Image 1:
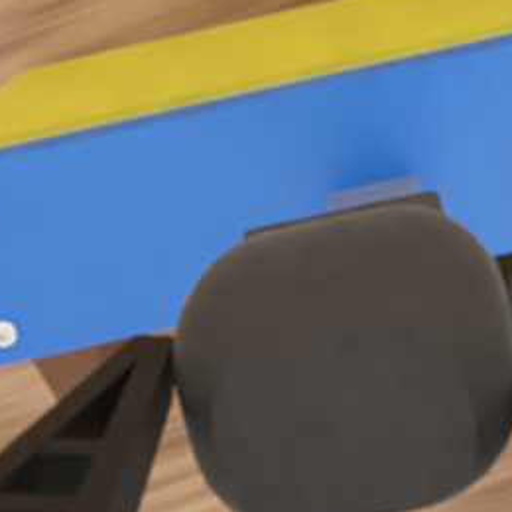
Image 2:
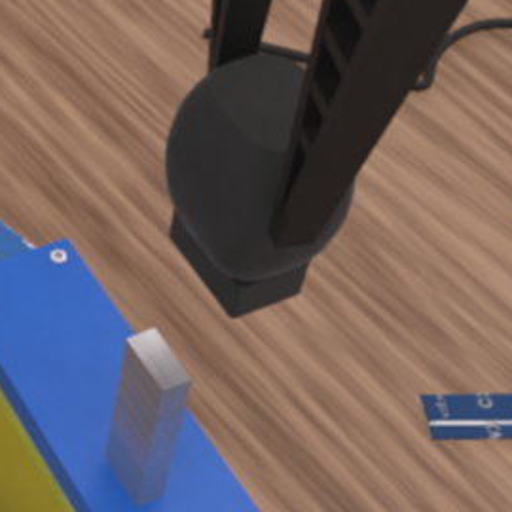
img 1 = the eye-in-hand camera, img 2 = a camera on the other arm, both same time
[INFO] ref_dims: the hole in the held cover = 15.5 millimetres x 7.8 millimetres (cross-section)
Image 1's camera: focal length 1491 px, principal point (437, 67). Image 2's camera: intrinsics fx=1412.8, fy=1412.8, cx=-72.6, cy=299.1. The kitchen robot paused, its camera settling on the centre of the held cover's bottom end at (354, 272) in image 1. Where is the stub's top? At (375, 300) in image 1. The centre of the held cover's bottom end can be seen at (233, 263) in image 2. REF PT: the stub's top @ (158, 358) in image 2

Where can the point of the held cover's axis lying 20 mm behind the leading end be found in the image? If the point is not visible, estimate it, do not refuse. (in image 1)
(350, 337)

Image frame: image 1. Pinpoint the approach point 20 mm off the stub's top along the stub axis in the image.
(374, 360)

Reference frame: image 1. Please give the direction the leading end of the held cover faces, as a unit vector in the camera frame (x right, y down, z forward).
[-0.03, -0.20, 0.98]

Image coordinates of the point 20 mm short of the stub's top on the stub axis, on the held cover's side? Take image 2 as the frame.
(172, 295)

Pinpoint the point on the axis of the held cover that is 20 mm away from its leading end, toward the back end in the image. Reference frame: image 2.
(252, 191)

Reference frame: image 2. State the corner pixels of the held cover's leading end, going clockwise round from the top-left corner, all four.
(166, 234), (235, 210), (302, 294), (231, 321)

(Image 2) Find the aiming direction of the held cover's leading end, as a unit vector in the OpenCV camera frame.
[0.00, 0.63, 0.78]

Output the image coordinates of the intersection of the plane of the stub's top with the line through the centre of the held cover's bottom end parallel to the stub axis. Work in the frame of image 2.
(213, 339)

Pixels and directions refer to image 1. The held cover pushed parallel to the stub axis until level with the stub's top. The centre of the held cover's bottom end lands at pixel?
(357, 211)

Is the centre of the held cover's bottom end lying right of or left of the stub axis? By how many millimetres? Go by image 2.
right, 9.7 mm

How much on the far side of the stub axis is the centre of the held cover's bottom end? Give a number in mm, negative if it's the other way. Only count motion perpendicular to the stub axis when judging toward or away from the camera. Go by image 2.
8.0

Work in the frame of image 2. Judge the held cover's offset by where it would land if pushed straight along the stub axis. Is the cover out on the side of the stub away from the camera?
Yes

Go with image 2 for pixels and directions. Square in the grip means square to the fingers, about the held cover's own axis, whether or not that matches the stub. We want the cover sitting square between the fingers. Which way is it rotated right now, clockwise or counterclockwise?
Right now it's rotated counterclockwise, by 16°.

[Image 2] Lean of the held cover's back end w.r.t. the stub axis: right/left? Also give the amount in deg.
0°

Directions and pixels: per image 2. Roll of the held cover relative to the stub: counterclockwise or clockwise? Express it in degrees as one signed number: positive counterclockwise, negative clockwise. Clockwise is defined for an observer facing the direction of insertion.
-1

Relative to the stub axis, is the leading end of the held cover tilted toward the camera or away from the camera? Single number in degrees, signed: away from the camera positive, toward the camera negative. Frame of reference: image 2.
0

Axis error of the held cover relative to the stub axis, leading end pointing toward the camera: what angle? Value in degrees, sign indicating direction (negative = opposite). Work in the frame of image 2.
0

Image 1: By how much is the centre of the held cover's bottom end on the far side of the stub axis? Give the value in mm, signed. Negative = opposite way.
-12.3

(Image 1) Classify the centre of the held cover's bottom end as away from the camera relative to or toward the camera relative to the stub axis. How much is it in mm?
toward, 12.3 mm
